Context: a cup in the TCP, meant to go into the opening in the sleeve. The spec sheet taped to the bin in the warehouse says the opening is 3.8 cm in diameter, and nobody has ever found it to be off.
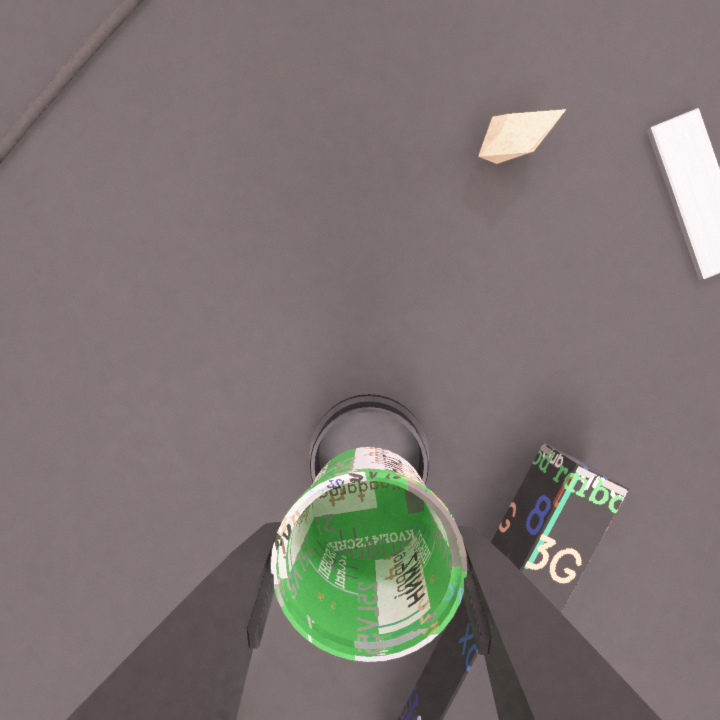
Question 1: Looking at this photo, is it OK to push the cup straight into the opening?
Yes. It's lined up and straight, so slide it straight in.
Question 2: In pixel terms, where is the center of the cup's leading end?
(368, 505)
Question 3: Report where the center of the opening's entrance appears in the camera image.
(369, 466)
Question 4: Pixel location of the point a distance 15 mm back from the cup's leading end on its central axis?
(368, 531)
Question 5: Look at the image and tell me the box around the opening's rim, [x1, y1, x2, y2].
[314, 412, 423, 519]
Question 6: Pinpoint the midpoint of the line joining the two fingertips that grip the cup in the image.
(368, 530)
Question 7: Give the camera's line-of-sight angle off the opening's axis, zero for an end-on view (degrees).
18°
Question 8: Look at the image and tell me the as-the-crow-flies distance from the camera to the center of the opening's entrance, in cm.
14.3 cm
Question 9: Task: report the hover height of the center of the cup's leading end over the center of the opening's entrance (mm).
29.8 mm
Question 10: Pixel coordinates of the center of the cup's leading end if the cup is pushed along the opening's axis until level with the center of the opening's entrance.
(368, 468)
